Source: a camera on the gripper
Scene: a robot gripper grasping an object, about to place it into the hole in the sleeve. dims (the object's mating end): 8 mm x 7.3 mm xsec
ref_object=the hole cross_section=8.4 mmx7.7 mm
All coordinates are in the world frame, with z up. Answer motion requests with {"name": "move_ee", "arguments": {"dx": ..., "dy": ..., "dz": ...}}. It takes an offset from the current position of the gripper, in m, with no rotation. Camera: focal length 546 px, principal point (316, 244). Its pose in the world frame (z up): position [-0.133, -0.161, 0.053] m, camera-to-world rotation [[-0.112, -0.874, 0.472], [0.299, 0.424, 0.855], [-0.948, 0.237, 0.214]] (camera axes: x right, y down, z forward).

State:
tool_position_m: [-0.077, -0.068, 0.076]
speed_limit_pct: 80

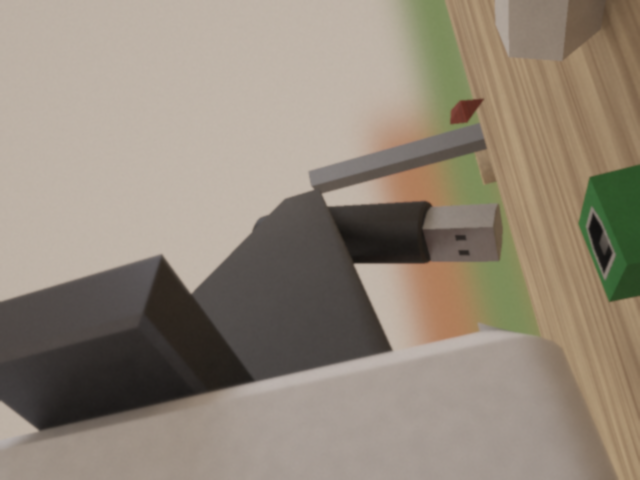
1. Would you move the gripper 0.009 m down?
{"name": "move_ee", "arguments": {"dx": 0.000, "dy": 0.000, "dz": -0.009}}
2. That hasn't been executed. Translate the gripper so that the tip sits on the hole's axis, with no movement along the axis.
{"name": "move_ee", "arguments": {"dx": -0.007, "dy": -0.003, "dz": 0.000}}
